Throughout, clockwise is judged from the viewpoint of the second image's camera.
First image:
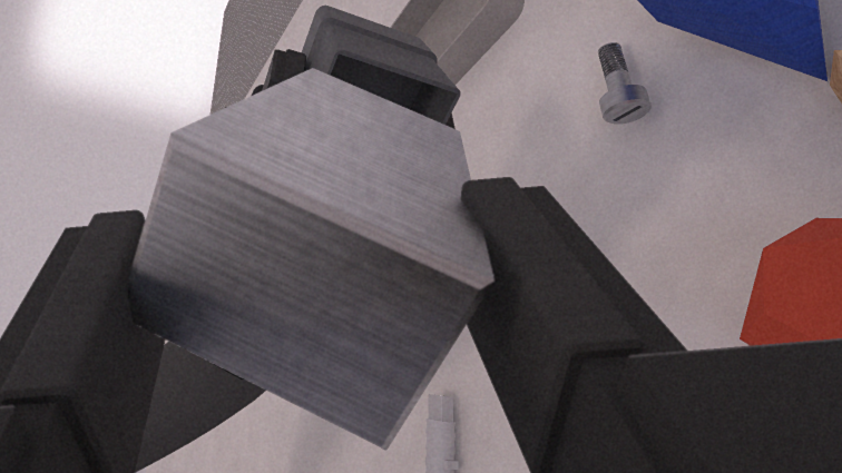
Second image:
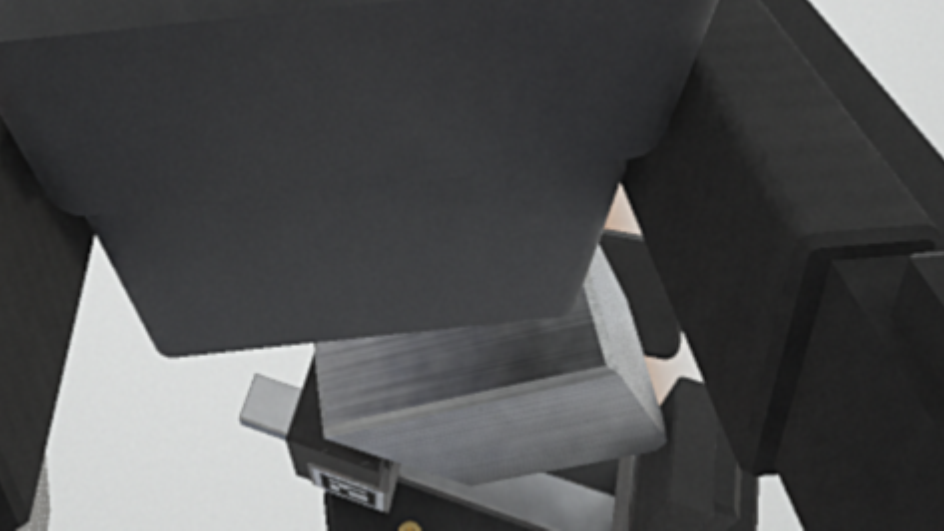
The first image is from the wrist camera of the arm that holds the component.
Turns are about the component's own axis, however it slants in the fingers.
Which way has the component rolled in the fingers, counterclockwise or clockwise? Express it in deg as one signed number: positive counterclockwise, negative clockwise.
+26.5
